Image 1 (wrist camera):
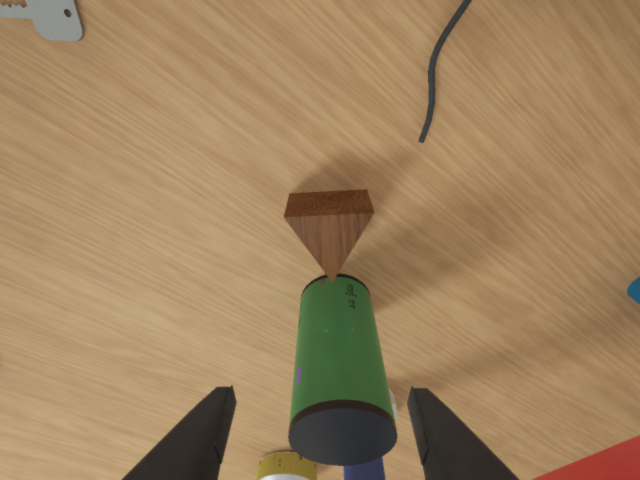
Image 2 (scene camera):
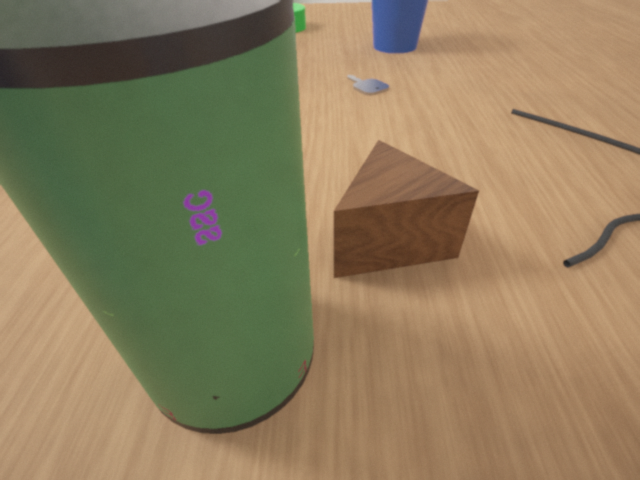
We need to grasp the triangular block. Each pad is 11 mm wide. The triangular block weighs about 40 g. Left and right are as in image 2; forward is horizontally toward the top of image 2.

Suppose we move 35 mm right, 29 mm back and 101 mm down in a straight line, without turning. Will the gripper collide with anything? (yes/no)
no
